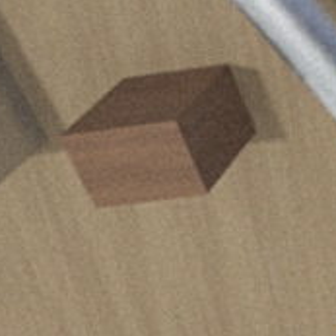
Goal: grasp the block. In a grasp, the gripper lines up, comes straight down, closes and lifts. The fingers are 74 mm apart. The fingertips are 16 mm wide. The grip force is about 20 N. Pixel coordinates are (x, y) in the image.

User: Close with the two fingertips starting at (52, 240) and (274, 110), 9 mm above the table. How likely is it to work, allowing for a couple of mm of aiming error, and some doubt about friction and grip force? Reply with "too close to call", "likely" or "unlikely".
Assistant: too close to call
